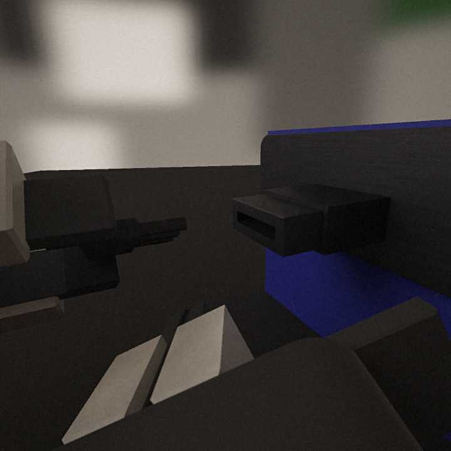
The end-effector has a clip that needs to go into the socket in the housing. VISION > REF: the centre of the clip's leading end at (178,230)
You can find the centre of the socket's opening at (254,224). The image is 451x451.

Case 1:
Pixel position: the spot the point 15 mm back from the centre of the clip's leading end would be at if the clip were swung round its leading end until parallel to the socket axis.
(138,236)
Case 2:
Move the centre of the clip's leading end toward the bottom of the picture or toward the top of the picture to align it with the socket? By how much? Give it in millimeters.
Down, 2 mm
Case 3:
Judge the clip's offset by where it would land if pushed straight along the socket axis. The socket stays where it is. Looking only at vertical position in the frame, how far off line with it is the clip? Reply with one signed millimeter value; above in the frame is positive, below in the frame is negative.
+2 mm
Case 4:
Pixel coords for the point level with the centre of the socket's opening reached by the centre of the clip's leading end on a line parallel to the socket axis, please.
(241,220)
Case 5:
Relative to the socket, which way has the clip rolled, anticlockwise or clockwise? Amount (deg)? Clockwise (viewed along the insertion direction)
Anticlockwise, 28 degrees
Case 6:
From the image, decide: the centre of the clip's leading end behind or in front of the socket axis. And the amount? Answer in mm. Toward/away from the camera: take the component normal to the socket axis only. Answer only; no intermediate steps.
Behind, 10 mm
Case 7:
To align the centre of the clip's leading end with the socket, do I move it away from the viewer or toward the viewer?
Toward
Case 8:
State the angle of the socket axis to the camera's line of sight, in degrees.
61 degrees
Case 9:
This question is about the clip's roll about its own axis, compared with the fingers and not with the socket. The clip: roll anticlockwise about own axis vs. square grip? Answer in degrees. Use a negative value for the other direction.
-19
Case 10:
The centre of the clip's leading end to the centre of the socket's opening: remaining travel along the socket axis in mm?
28 mm
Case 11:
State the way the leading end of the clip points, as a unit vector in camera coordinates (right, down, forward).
[0.90, -0.15, 0.41]
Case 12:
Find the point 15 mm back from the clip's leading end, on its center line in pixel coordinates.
(138,236)
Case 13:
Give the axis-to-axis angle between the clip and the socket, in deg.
0 degrees
